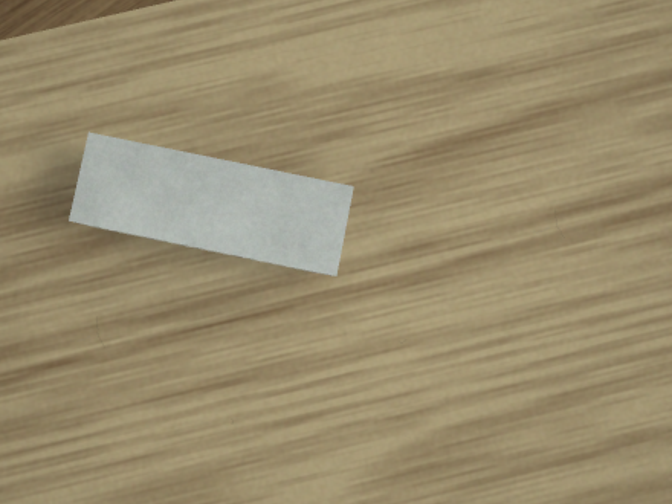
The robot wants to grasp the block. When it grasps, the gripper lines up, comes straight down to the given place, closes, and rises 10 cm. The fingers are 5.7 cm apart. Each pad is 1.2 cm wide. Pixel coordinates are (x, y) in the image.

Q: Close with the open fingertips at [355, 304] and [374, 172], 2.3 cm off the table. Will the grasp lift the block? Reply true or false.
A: false
